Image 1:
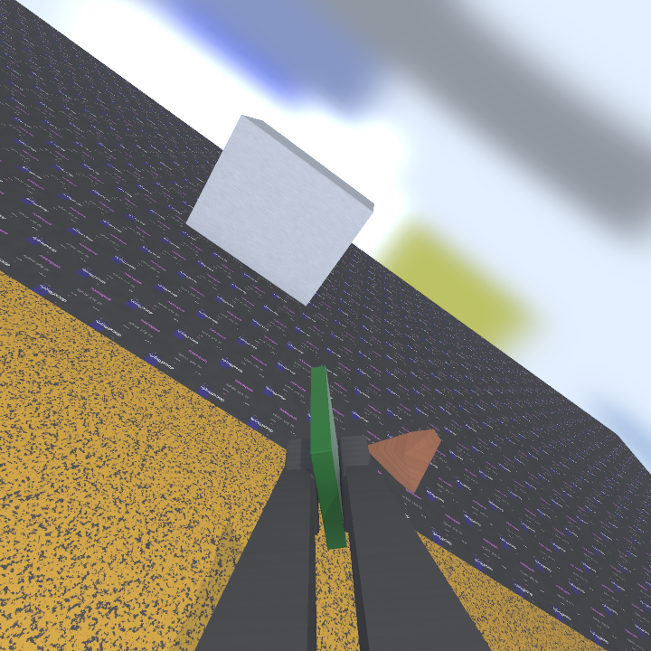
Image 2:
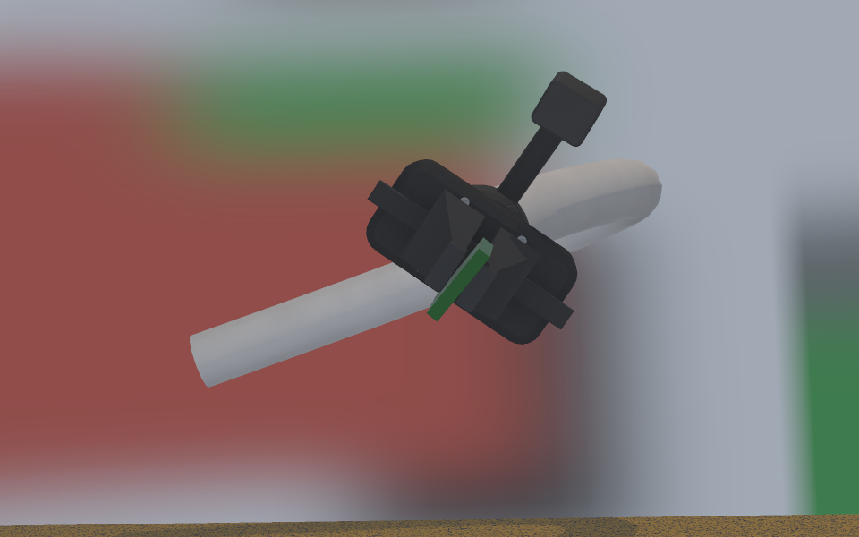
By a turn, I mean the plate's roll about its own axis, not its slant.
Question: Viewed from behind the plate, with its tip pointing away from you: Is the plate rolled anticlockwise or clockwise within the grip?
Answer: Anticlockwise
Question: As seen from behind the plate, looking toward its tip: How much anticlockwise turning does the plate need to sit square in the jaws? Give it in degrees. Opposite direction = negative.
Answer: -5
